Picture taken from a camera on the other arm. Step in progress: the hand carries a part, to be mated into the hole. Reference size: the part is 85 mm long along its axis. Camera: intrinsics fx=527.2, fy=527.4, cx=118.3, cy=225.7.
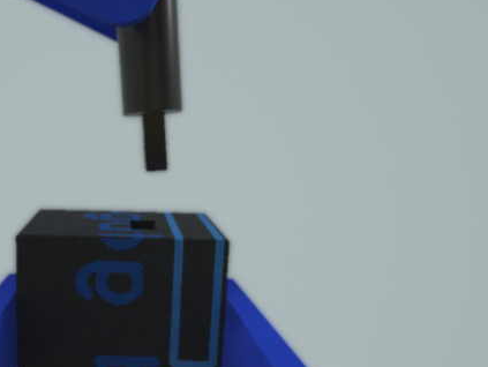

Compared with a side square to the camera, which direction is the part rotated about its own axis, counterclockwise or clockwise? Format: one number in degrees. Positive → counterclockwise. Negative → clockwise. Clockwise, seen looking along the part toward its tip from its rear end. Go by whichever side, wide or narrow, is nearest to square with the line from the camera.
3

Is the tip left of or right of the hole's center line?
right

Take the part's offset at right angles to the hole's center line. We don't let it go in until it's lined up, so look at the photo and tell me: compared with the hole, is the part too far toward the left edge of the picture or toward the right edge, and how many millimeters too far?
Toward the right edge, 1.8 mm
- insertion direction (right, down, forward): [-0.02, 0.98, 0.20]
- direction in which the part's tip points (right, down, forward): [0.07, 0.99, 0.15]

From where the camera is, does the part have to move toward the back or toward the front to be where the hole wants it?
back

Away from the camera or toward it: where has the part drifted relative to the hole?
Toward it
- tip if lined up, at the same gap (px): (145, 169)
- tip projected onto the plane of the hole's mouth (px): (153, 227)
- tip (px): (155, 170)
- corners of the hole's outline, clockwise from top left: (130, 220), (154, 220), (157, 230), (130, 229)

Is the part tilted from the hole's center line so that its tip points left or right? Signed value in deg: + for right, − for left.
6

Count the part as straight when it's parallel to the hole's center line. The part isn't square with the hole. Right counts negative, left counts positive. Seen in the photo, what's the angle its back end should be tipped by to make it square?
-6°
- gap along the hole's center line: 10.1 mm
